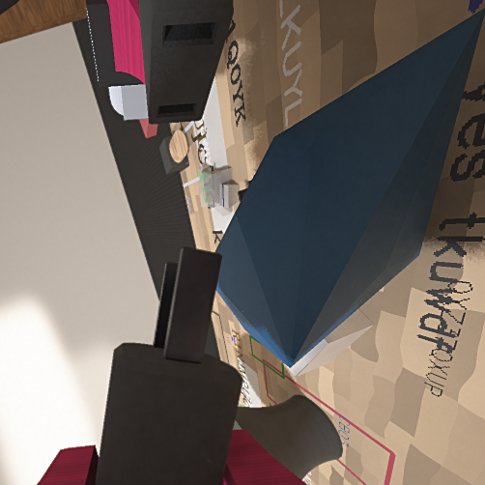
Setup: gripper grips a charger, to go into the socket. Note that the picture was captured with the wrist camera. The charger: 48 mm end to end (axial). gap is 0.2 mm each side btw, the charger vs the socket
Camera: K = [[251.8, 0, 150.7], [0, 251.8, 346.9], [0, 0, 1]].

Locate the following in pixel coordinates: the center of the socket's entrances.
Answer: (182,78)
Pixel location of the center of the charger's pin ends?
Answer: (190,258)
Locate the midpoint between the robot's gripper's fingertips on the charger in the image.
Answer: (154,444)
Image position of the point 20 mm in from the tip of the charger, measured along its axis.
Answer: (171,366)
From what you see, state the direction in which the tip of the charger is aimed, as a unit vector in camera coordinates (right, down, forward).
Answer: [0.16, -0.98, -0.13]
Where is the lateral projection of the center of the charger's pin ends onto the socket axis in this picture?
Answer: (195,256)
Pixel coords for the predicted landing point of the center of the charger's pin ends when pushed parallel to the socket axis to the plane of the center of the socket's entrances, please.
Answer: (177,83)
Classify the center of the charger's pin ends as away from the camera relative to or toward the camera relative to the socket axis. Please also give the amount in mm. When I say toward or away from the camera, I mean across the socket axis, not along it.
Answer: 0.6 mm away
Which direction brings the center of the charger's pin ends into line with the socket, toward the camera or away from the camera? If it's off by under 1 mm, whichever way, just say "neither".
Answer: neither
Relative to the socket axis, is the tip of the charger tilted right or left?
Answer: right
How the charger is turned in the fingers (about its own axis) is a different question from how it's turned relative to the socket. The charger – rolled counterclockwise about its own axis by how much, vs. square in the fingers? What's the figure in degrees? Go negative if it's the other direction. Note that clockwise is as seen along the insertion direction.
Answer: -5
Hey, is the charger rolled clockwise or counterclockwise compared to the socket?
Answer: clockwise
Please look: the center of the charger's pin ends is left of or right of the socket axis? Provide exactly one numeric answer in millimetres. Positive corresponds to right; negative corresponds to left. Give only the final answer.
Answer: -0.8
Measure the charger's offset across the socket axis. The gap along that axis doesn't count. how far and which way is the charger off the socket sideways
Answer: 0.8 mm left
